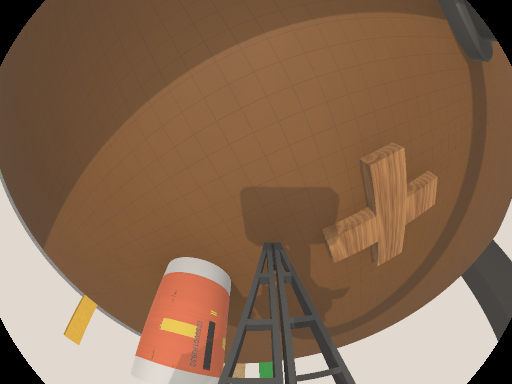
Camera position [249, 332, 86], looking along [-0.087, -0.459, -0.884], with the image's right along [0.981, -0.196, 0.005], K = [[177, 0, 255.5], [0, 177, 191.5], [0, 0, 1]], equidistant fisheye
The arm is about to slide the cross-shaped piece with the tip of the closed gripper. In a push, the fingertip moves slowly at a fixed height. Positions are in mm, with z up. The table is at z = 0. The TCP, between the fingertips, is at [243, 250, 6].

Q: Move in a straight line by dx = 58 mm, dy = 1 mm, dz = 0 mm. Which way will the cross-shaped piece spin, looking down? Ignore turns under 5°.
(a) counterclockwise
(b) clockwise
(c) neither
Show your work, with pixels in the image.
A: The push goes from [272, 245] to [357, 226].
In the image, it goes mostly right.
The center of mass is at [388, 216].
The push's line passes through the center of mass.
Pushing right, through the center of mass, slides it with almost no turn.
Answer: c

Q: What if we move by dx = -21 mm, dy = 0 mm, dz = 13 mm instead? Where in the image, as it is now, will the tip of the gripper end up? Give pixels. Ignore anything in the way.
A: [238, 265]
